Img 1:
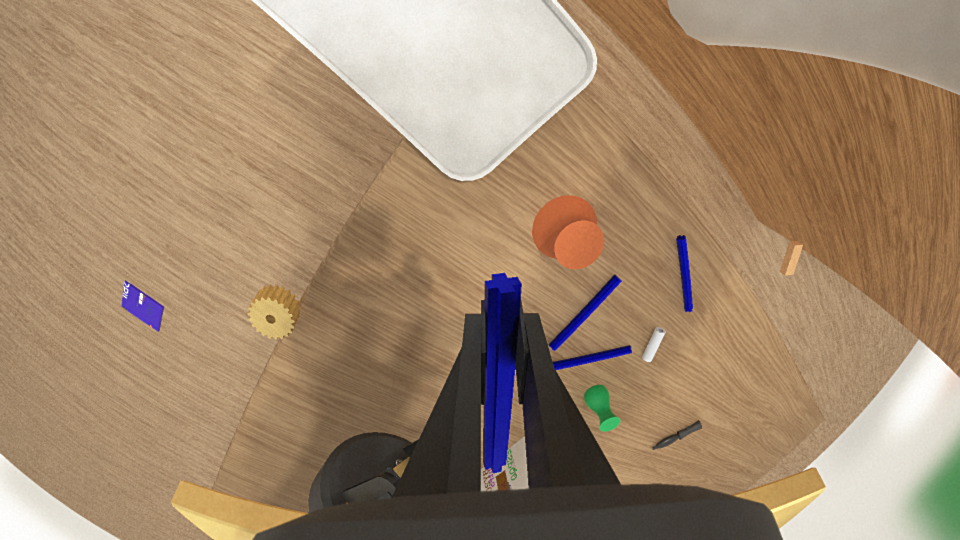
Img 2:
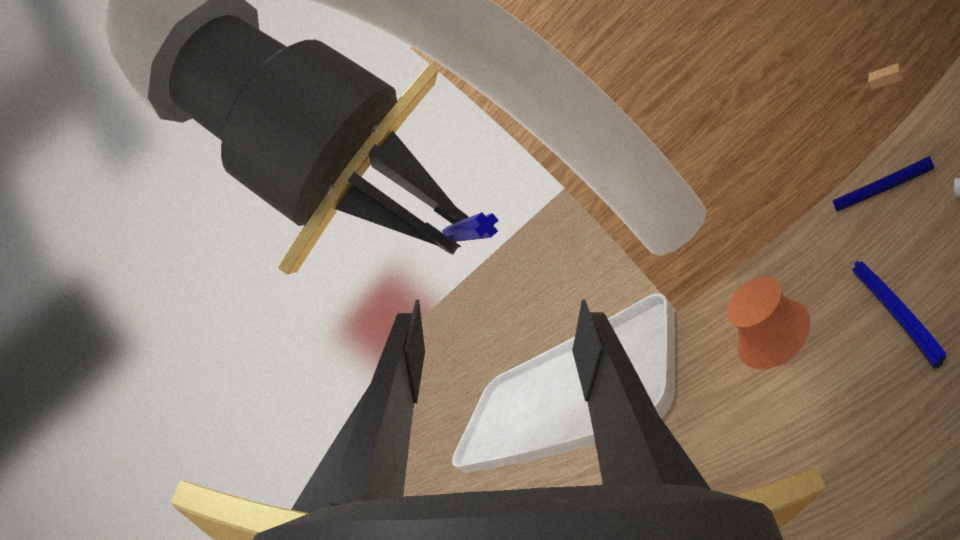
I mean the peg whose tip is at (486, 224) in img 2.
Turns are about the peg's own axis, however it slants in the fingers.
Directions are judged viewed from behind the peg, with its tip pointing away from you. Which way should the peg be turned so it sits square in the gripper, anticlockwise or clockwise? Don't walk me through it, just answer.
Clockwise
